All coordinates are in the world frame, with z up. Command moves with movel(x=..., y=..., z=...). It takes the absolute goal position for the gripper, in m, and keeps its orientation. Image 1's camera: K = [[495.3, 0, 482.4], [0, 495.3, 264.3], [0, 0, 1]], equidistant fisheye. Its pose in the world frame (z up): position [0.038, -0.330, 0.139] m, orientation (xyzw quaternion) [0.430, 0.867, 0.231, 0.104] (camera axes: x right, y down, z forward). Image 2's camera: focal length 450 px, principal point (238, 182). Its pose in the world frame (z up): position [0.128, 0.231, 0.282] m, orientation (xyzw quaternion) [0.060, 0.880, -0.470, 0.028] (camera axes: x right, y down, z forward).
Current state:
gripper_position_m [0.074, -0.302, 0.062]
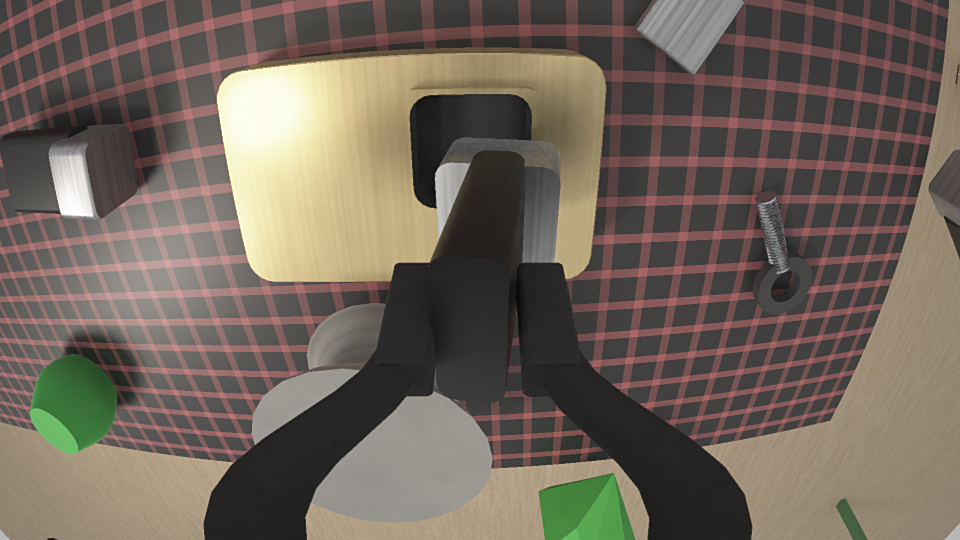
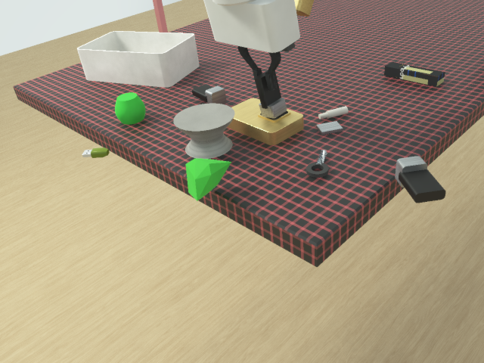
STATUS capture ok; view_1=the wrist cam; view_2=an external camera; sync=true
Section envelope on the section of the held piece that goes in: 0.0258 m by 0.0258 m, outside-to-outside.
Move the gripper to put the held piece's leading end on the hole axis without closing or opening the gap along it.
movel(x=0.073, y=-0.313, z=0.062)

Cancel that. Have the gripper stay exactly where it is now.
movel(x=0.074, y=-0.302, z=0.062)
